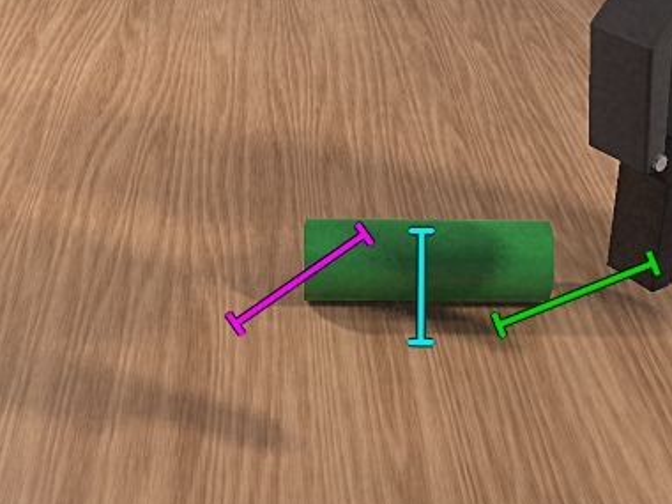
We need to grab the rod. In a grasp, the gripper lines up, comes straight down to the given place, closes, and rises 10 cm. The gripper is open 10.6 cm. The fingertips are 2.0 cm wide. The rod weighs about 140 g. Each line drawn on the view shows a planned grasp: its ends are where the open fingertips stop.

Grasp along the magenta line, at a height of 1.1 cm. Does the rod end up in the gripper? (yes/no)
no
